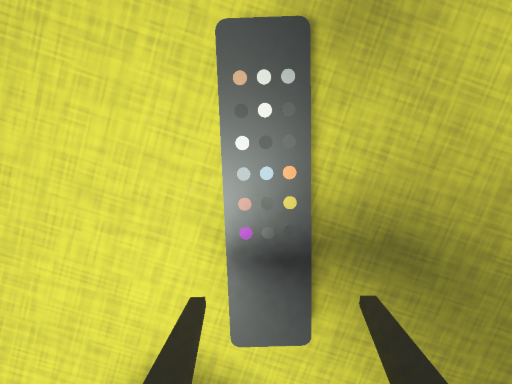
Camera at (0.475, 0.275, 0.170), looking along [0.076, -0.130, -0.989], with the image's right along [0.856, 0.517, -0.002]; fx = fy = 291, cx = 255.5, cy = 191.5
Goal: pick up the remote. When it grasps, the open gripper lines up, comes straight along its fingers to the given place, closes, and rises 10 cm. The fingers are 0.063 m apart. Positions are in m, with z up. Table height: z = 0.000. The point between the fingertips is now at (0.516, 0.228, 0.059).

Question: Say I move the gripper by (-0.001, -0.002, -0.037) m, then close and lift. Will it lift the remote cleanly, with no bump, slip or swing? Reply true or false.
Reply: false

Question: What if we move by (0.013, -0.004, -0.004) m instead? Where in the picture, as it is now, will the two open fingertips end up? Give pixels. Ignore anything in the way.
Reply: (229, 318) and (376, 317)

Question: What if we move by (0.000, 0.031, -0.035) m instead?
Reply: (247, 217) and (369, 216)
